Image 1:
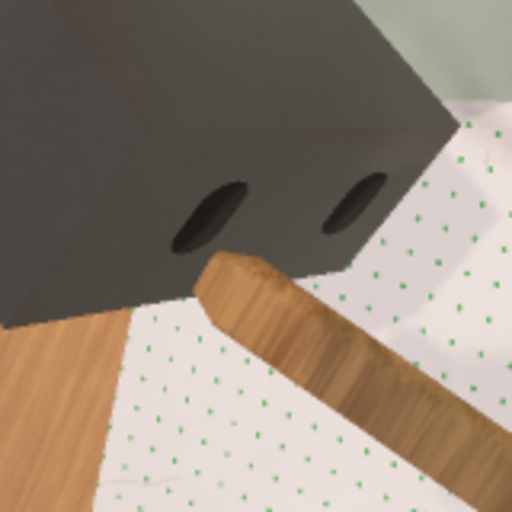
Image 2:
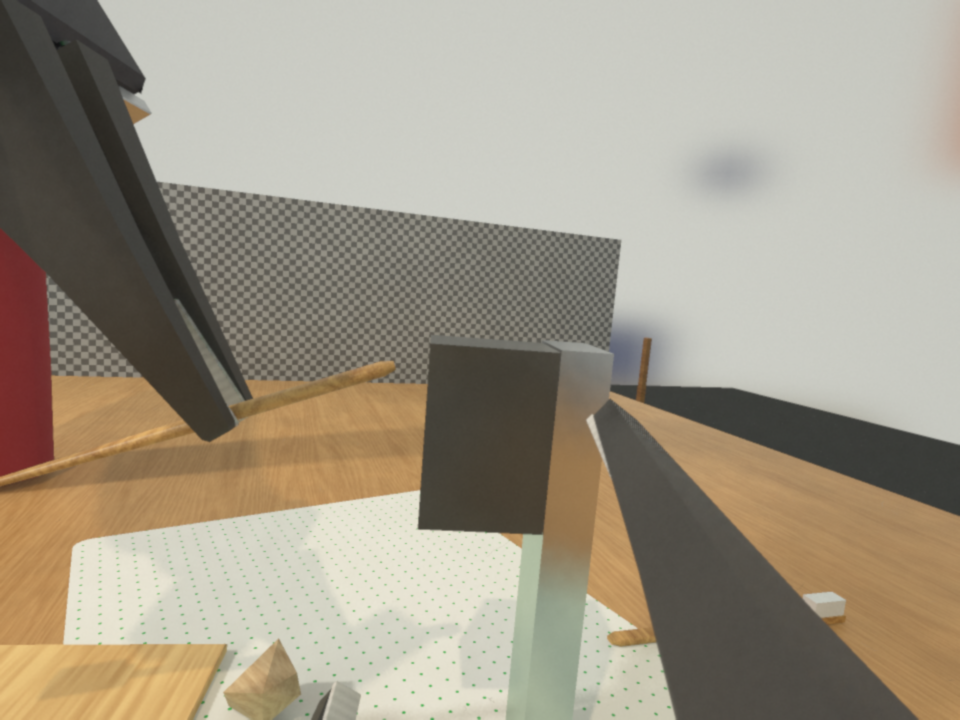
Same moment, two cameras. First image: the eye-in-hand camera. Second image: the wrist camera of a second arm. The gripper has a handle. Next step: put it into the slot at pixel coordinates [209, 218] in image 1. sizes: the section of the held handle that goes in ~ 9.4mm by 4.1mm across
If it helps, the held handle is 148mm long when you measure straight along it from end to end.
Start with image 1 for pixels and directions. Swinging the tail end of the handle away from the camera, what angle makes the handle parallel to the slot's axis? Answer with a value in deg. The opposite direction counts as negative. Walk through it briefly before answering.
If it were straight, the handle would be seen about 65° from end-on
It's seen about 77° from end-on
Its tail end leans 77 - 65 = 12° farther from the camera, so its leading end points closer to the camera
Answer: -12

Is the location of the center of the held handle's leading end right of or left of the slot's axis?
left

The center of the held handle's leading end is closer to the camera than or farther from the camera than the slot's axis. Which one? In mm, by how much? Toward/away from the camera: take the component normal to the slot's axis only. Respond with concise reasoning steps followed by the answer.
Image 1: leading end at (206, 271), slot at (209, 218)
Image 2: leading end at (394, 365), slot at (426, 398)
Let g be the gap along the axis, d the offset away from image 1's camera, and s the offset to the right in image 1
s ≈ -3.7 mm
In image 1 it looks 4.6 mm out along the axis: 0.89 g + 0.45 d + 0.01 s = 4.6
In image 2 it looks -9.8 mm across the axis (down is positive): 0.65 d + 0.76 s = -9.8
Solving: g = 10.6 mm, d = -10.8 mm
Answer: 10.8 mm closer

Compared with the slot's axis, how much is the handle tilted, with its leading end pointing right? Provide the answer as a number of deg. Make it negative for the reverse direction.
-18

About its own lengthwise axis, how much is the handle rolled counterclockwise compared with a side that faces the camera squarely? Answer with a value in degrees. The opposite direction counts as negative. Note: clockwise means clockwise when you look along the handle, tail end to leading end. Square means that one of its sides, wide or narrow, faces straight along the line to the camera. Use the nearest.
32
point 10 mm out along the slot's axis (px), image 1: (254, 279)
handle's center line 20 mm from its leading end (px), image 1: (355, 375)
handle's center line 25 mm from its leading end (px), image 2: (316, 388)
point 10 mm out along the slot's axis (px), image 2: (395, 396)
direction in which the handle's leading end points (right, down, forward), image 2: [0.95, -0.29, 0.15]
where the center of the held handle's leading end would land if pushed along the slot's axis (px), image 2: (428, 367)
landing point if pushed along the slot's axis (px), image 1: (156, 201)
